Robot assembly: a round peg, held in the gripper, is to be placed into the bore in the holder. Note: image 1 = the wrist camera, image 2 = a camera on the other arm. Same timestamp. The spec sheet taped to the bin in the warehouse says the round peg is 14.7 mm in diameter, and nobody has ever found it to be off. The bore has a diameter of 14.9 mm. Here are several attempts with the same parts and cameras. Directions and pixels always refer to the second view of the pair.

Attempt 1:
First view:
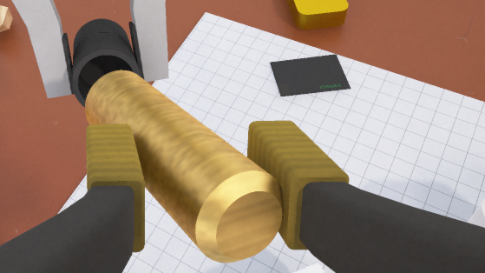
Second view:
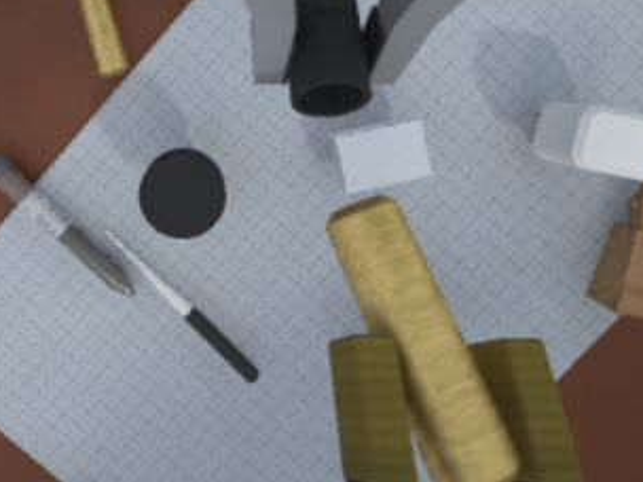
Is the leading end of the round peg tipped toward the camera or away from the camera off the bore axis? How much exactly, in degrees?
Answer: Toward, 11 degrees

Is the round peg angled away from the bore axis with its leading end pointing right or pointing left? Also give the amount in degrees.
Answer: Left, 17 degrees

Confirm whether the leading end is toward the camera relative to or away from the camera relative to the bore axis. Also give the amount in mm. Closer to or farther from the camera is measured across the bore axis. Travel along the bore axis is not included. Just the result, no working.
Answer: Toward, 4.3 mm
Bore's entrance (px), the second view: [330, 100]

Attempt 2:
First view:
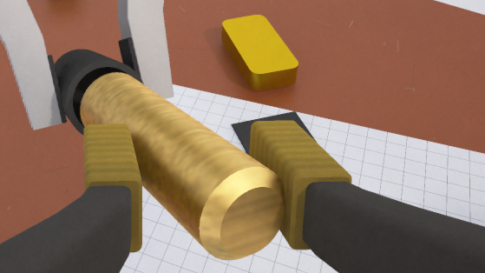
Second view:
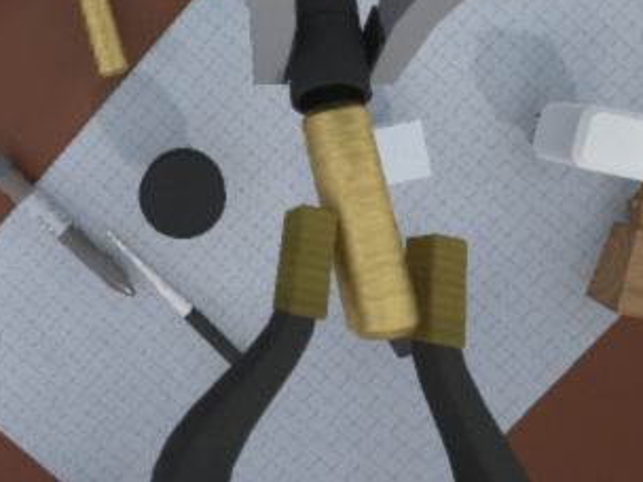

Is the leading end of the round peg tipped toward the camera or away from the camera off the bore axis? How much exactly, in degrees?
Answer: Toward, 16 degrees

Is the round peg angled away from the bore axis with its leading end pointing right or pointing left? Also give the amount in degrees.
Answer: Left, 6 degrees

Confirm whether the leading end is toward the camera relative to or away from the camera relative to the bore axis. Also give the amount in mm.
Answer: 0.0 mm
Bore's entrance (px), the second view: [330, 100]

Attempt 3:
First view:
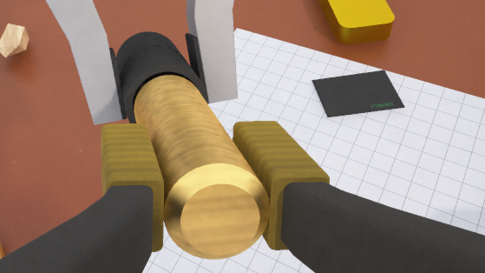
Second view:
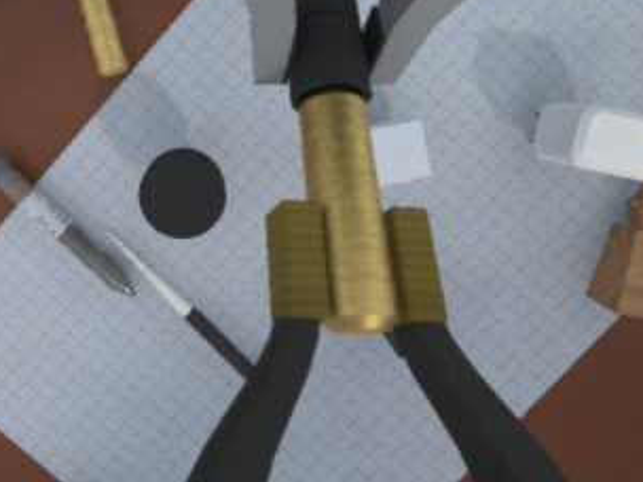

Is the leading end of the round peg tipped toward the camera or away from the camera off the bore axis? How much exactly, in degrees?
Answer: 0 degrees

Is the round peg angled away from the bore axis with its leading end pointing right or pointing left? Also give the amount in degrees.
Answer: 0 degrees

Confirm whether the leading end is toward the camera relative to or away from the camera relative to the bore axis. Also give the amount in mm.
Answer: 0.0 mm
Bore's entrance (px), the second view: [330, 100]

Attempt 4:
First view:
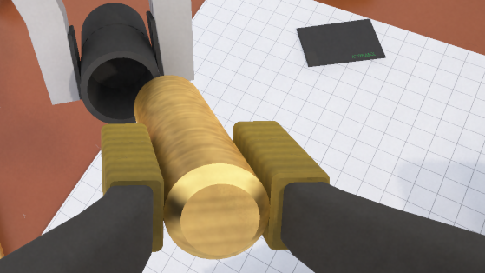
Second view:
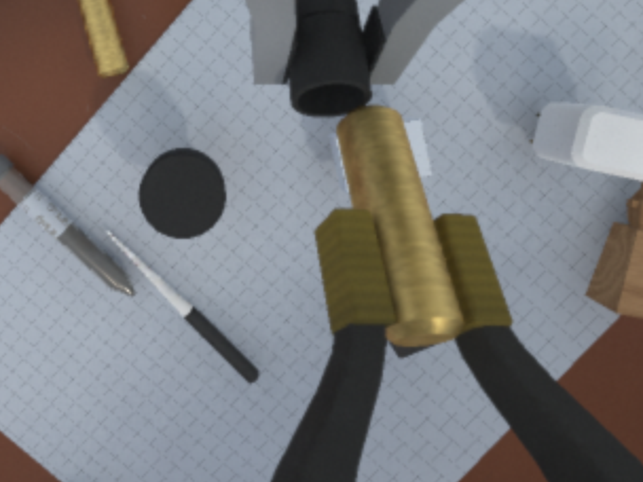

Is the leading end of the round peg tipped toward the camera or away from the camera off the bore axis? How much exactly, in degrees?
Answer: Away, 7 degrees

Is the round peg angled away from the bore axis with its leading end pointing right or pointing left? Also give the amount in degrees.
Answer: Left, 4 degrees

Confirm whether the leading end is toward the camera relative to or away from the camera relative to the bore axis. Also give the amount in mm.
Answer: Away, 7.2 mm
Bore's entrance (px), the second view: [330, 100]

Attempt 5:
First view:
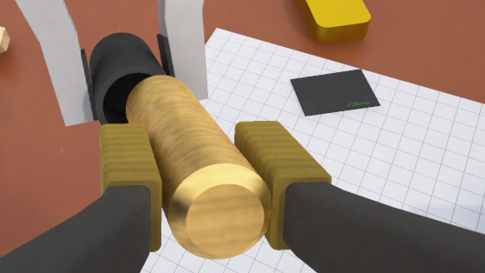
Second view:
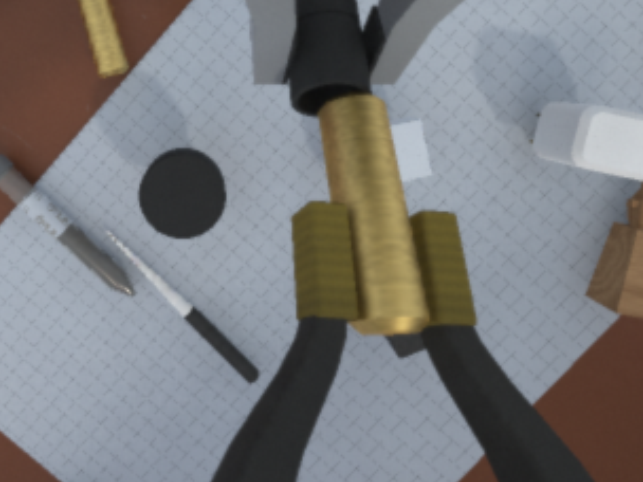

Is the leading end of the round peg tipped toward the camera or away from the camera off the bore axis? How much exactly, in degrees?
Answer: Toward, 1 degree

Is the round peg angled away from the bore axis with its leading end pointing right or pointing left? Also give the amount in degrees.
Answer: Left, 2 degrees

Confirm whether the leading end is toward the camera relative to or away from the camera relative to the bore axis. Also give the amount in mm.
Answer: Away, 2.0 mm
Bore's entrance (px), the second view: [330, 100]

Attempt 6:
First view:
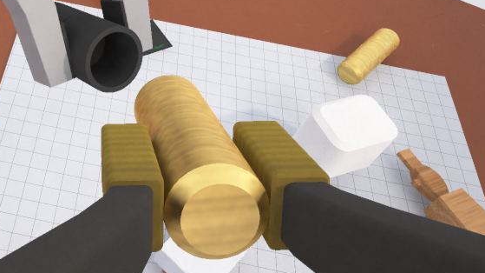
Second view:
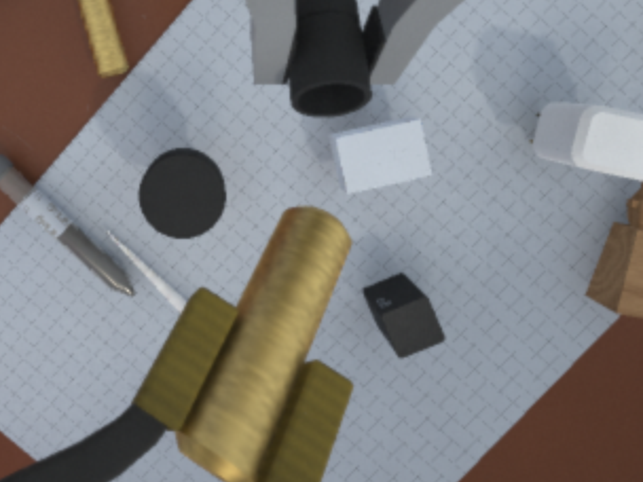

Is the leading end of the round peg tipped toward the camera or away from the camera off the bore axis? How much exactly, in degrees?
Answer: Away, 17 degrees

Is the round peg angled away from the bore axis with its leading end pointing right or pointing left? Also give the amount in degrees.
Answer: Right, 25 degrees
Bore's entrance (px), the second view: [330, 100]
